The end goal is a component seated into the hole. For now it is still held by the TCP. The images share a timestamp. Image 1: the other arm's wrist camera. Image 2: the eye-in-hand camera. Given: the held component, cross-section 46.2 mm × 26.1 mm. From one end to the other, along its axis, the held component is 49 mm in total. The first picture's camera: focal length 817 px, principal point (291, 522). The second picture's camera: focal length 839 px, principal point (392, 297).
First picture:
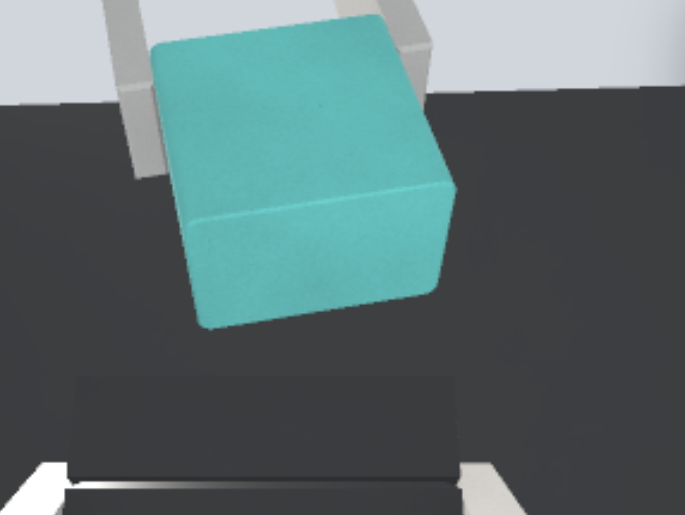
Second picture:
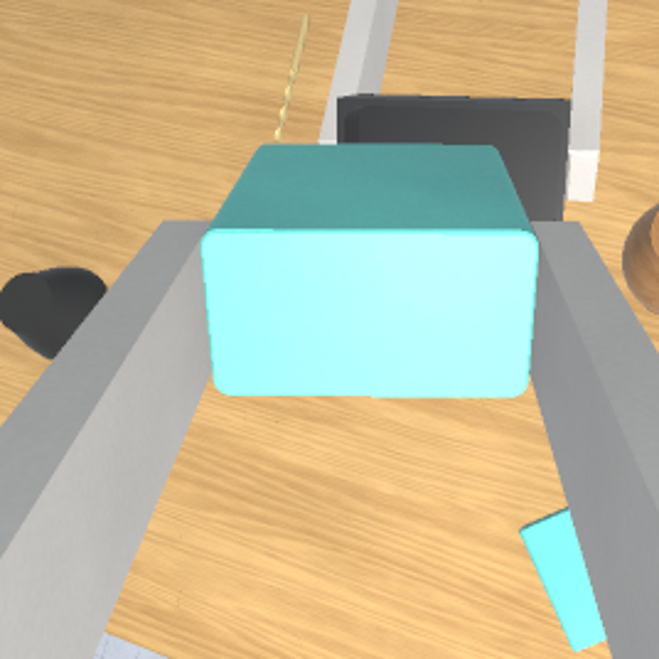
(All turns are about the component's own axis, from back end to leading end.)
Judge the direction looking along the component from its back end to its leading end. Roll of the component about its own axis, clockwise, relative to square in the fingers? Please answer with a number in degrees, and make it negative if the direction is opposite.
0
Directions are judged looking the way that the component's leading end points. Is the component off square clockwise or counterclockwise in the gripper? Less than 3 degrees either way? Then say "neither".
neither
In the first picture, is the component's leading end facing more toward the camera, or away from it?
Toward
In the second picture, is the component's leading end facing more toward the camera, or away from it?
Away
